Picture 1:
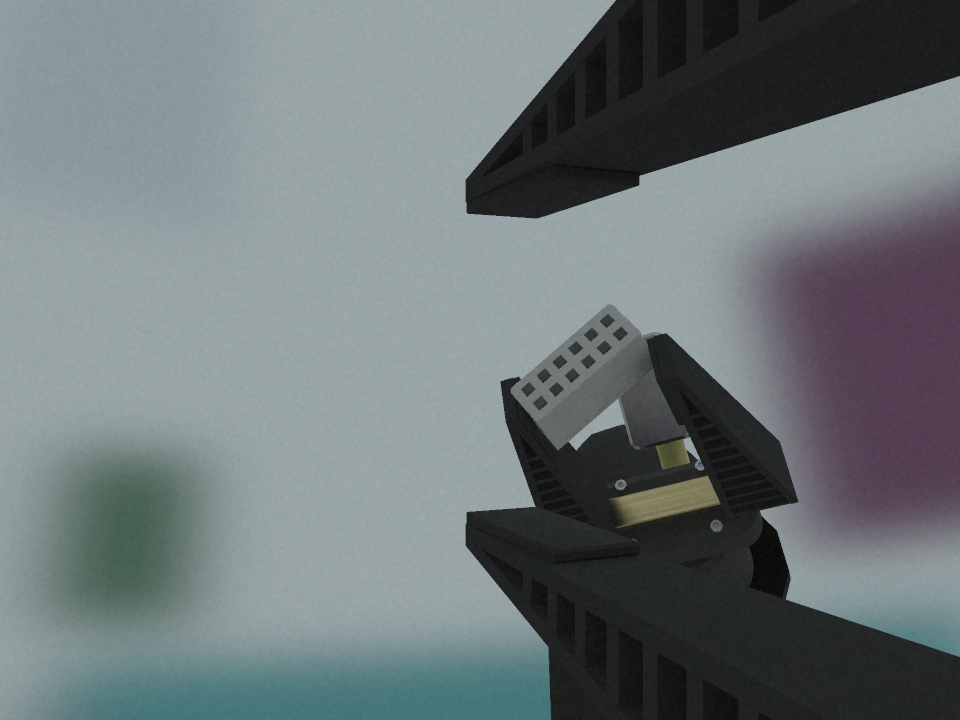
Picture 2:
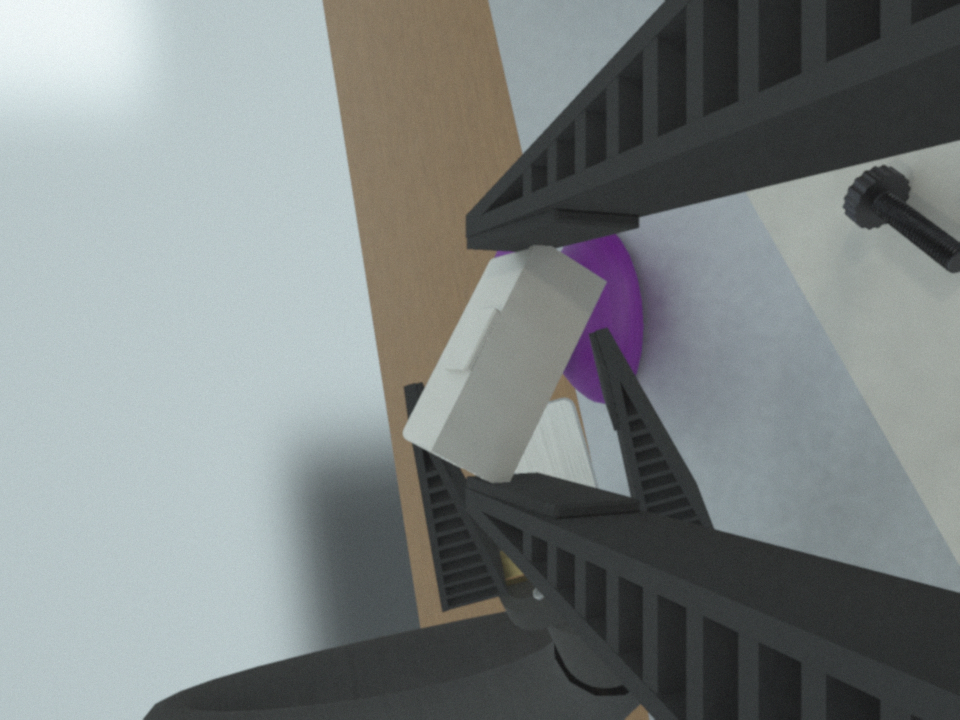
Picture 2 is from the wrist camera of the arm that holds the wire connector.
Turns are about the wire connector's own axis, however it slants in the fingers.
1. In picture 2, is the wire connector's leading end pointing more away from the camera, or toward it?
away
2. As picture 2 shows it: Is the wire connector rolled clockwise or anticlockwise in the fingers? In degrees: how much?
clockwise, 28 degrees
